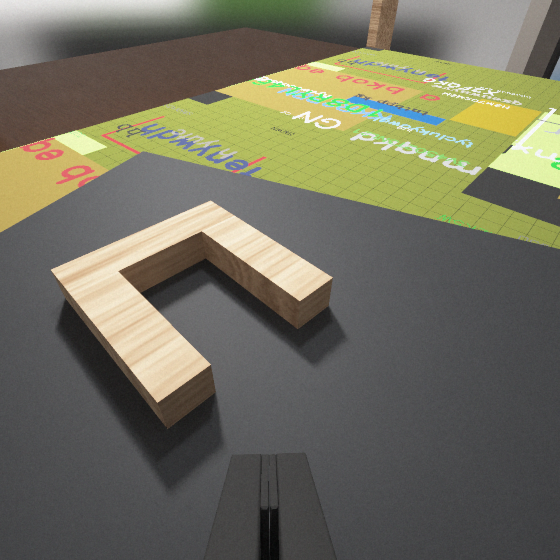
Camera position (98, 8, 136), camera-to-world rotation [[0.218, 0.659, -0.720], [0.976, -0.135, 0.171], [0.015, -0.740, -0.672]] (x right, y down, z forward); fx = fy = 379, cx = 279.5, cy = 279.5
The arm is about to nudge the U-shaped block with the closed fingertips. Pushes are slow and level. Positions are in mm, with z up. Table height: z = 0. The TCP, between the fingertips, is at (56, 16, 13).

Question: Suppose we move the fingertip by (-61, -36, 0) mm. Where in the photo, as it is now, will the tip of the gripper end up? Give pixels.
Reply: (152, 347)

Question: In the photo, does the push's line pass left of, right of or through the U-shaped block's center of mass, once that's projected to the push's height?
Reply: Left of it

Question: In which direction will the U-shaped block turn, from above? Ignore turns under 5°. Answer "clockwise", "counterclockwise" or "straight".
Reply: clockwise

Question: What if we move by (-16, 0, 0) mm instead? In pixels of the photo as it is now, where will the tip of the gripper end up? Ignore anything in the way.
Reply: (259, 436)

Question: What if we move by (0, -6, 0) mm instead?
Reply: (249, 492)
